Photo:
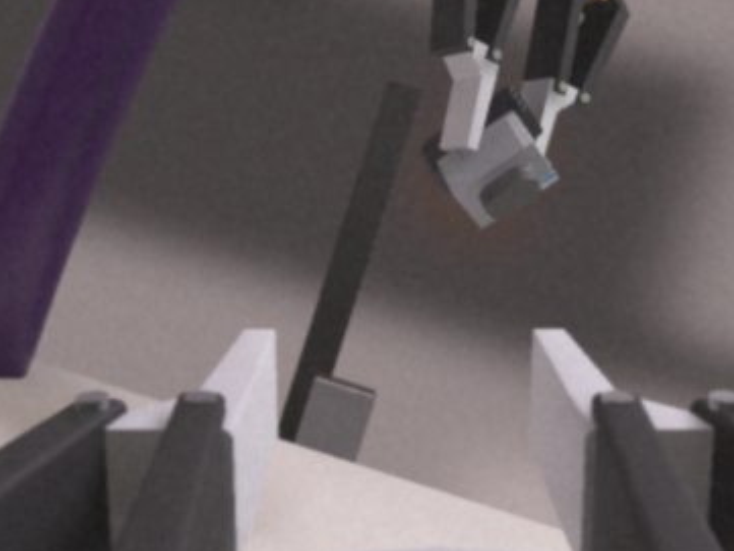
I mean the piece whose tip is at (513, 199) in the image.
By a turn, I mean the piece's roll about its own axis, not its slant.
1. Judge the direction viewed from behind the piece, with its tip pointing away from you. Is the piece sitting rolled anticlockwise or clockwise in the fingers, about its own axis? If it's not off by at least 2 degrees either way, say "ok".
Anticlockwise

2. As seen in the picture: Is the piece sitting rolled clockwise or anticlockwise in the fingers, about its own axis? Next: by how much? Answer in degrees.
24 degrees clockwise
